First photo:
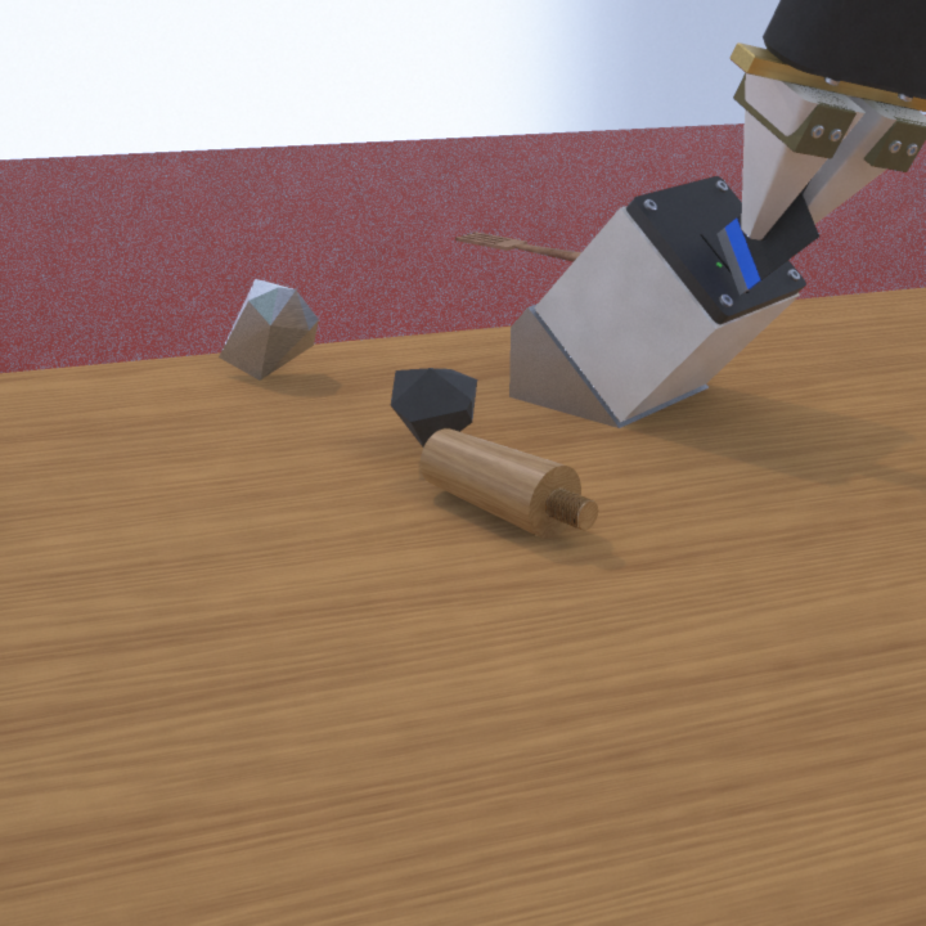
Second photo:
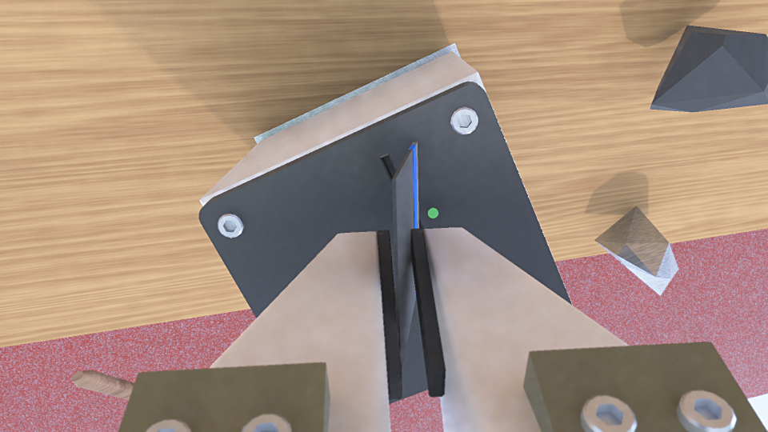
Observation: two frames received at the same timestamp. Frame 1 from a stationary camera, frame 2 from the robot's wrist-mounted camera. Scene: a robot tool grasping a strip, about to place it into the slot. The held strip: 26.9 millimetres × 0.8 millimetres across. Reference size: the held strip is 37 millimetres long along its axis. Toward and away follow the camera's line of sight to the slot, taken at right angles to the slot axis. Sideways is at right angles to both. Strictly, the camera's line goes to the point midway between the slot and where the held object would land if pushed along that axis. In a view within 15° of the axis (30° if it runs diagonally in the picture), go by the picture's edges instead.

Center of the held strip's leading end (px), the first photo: [728, 264]
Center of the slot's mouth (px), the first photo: [724, 263]
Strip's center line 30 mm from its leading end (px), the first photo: [791, 216]
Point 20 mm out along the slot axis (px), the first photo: [759, 227]
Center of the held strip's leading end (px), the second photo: [416, 213]
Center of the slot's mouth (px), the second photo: [414, 220]
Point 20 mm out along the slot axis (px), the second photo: [417, 261]
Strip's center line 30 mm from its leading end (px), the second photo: [401, 263]
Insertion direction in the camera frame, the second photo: [0.02, -0.32, 0.95]
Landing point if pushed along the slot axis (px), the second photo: [416, 210]
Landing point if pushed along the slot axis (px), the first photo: [725, 267]
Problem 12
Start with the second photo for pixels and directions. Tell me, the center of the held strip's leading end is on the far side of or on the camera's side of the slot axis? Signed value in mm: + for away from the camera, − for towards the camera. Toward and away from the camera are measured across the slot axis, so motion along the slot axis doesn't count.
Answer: -2
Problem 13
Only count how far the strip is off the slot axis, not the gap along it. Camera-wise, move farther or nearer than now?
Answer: Farther
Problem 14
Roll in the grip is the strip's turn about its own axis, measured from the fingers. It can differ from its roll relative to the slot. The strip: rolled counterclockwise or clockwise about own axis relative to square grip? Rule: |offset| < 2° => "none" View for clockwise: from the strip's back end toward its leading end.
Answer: none
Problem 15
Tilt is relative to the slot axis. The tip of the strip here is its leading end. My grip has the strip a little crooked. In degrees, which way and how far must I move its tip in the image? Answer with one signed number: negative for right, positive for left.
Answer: 5°
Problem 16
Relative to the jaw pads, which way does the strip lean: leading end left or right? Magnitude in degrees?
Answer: Right, 9°
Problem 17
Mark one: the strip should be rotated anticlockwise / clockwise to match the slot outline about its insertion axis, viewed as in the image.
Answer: anticlockwise
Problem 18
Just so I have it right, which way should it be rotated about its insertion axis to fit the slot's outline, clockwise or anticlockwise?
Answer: Anticlockwise
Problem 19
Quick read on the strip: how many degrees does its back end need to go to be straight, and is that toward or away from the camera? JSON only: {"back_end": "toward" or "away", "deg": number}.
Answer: {"back_end": "away", "deg": 5}
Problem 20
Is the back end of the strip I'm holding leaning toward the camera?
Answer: Yes.
